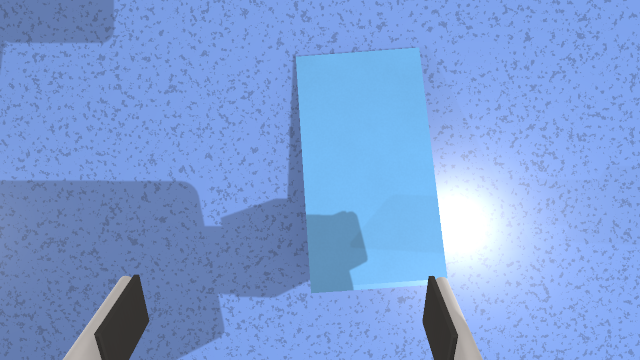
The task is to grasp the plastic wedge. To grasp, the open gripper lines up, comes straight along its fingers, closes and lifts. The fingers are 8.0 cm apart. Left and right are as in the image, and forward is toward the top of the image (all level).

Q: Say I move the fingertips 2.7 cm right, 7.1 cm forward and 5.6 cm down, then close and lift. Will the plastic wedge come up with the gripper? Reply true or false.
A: false

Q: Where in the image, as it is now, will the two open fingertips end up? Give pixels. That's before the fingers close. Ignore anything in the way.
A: (263, 80) and (459, 80)

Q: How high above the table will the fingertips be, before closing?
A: 1.2 cm

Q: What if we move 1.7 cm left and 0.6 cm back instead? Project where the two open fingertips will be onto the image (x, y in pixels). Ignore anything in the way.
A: (85, 318) and (364, 319)

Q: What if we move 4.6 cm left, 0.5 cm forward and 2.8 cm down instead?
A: (49, 254) and (276, 255)

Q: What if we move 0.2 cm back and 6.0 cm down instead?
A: (204, 250) and (389, 251)

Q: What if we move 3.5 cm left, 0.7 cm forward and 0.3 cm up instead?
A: (14, 276) and (303, 278)

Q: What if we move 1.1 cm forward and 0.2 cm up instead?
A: (140, 263) and (427, 264)

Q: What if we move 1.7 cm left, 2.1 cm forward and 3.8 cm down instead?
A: (142, 206) and (356, 207)

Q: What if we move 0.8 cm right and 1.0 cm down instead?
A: (184, 286) and (443, 287)
